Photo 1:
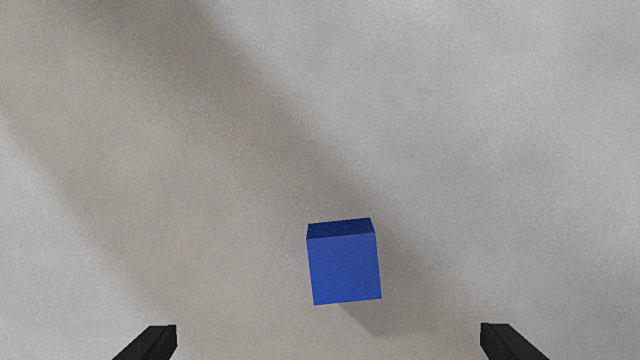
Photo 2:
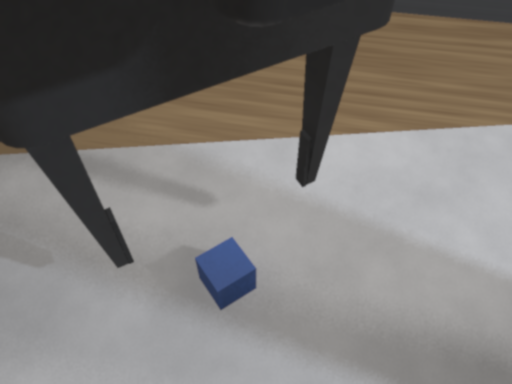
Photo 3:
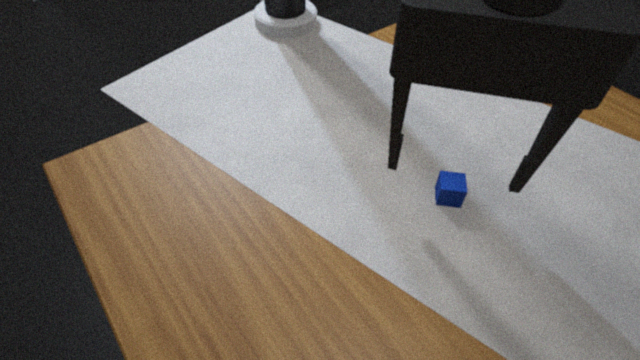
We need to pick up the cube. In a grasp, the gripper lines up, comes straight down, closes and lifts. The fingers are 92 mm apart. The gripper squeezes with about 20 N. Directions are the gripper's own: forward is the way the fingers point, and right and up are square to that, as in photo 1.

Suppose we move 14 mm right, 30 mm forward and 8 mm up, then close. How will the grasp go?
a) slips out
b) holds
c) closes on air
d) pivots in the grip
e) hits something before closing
b

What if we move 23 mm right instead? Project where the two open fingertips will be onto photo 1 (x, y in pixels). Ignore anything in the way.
(251, 334) and (555, 332)

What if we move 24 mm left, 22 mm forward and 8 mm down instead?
(124, 329) and (390, 327)
